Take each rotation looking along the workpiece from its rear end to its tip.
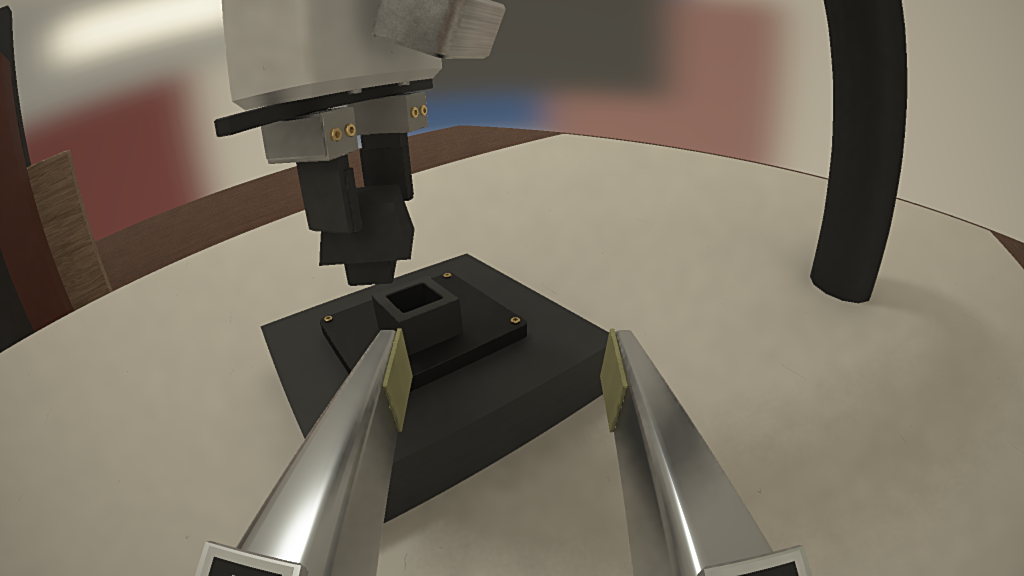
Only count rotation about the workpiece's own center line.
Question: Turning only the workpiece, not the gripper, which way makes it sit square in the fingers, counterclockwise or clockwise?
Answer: clockwise
